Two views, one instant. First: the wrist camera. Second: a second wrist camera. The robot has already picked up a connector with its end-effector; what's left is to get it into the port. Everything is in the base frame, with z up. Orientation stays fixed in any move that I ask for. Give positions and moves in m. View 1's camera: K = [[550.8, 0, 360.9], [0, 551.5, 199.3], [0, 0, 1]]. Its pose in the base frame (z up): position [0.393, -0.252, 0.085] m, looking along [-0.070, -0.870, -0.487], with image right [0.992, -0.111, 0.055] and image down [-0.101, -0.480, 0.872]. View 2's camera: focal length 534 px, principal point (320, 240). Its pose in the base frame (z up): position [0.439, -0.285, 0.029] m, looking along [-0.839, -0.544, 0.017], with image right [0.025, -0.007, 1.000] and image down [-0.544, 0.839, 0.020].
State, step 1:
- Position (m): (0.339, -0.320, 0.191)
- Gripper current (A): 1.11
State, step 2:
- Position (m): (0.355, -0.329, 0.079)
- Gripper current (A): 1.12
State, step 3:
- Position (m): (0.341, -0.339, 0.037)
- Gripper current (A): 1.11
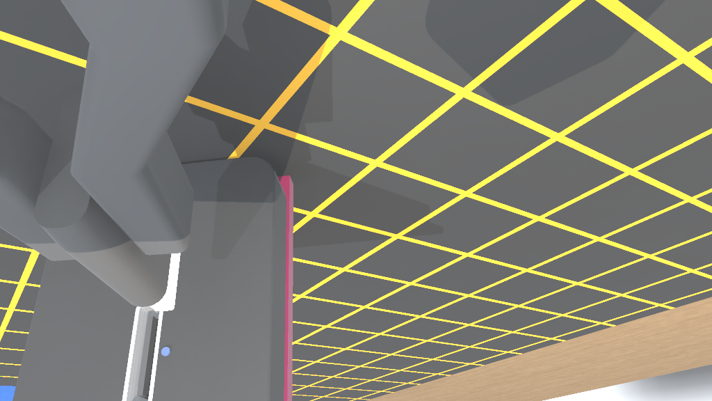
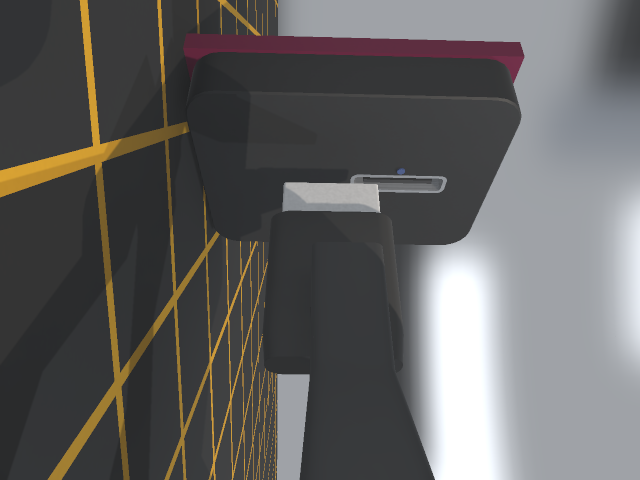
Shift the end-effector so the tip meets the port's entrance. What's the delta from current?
(-0.008, -0.008, 0.018)

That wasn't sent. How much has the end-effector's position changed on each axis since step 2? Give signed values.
(-0.014, -0.010, -0.042)
